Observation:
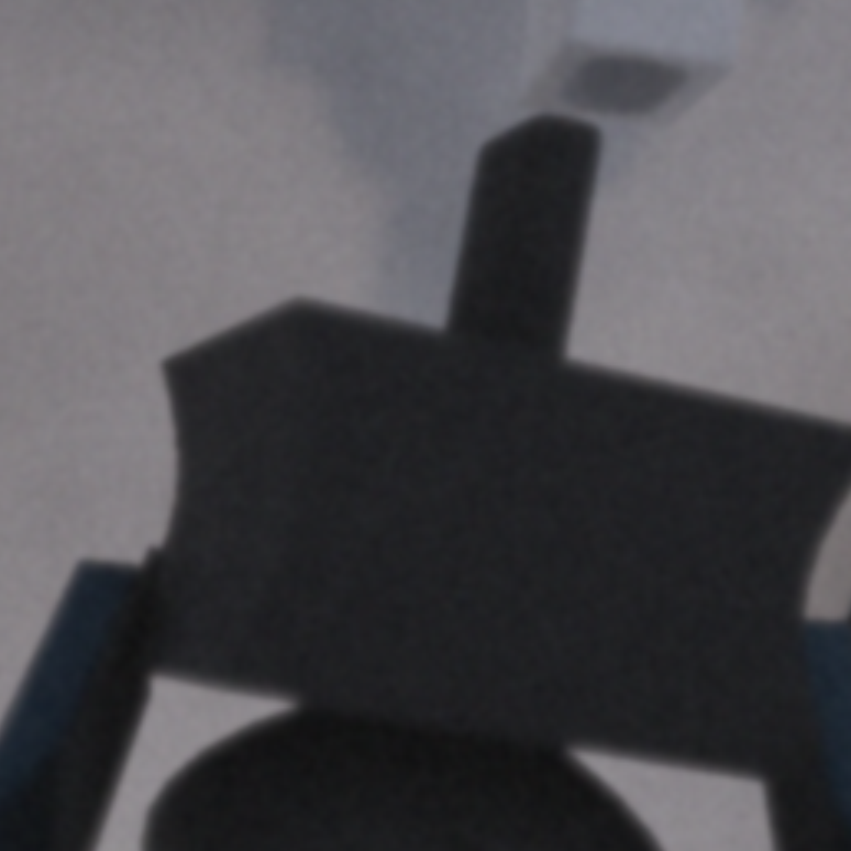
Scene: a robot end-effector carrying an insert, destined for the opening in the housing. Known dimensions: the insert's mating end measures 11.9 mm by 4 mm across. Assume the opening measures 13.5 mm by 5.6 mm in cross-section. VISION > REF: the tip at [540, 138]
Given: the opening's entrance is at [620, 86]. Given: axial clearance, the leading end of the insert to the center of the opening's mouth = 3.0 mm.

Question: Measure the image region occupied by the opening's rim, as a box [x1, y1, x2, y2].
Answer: [555, 56, 690, 114]

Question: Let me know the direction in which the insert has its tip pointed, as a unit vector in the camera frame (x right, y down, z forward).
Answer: [0.16, -0.94, 0.30]

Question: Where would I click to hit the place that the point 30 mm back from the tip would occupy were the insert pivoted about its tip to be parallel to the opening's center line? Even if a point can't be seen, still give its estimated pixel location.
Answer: [471, 728]

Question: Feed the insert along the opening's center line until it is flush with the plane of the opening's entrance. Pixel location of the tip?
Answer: [546, 84]

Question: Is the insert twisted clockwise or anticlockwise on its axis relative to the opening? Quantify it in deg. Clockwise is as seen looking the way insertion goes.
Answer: clockwise, 11°

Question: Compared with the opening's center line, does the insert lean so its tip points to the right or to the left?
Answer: right

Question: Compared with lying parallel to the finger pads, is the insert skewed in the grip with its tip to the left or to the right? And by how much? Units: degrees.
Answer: right, 5°

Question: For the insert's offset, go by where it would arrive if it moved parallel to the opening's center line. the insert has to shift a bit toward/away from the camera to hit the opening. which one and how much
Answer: toward, 1.2 mm

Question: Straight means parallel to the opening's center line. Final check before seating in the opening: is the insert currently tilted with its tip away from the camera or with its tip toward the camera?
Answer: It is tilted with its tip 3° away from the camera.

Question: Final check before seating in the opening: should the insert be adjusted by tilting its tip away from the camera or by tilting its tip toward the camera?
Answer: It should be adjusted by tilting its tip 3° toward the camera.

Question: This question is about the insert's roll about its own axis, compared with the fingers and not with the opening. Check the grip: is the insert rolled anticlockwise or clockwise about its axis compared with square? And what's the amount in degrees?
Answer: clockwise, 18°

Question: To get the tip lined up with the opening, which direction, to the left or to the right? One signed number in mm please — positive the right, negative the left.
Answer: +3.9

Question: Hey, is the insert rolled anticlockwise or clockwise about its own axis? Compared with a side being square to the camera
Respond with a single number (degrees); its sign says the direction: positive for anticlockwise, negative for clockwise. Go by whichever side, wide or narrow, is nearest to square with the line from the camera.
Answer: -18
